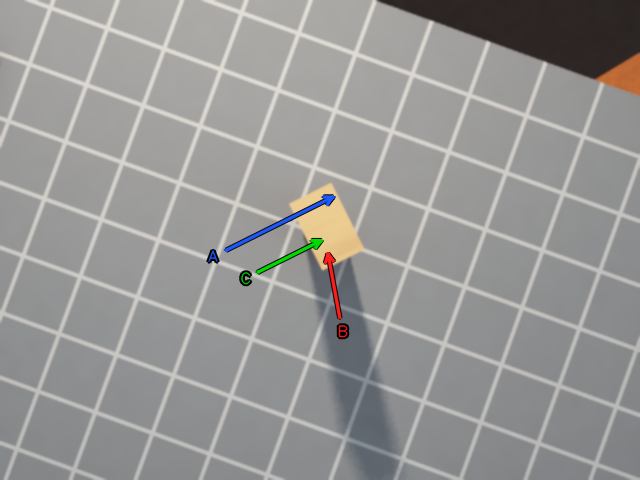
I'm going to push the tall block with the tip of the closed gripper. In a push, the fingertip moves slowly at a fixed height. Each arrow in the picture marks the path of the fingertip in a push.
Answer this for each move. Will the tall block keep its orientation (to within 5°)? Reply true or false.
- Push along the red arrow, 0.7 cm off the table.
true
